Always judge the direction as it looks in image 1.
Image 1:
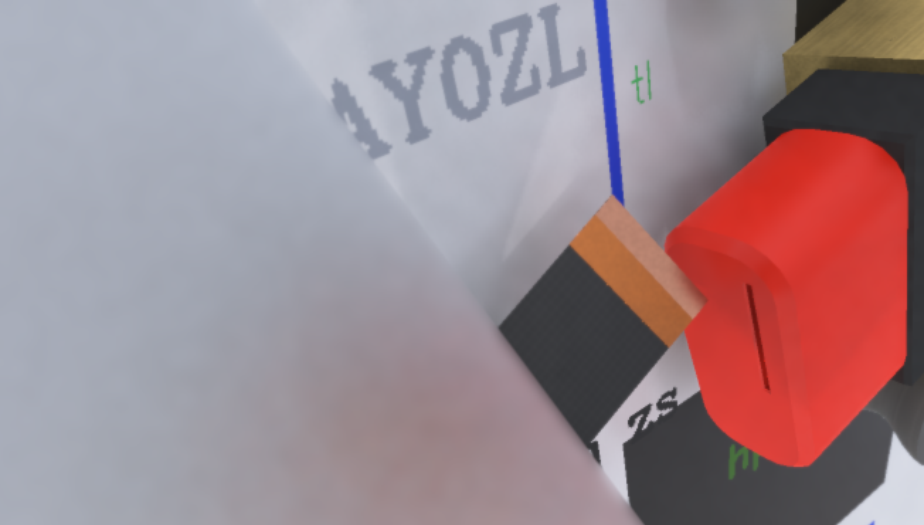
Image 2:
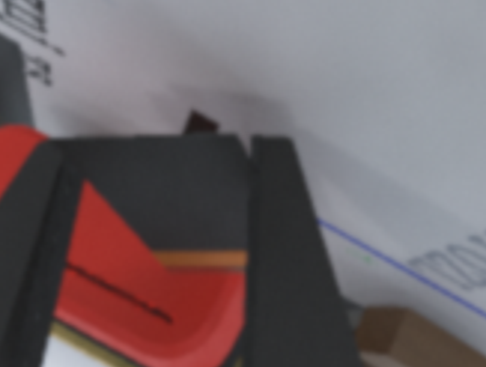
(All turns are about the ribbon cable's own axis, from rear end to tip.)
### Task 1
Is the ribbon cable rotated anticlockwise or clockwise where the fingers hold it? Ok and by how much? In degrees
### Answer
clockwise, 4.5°
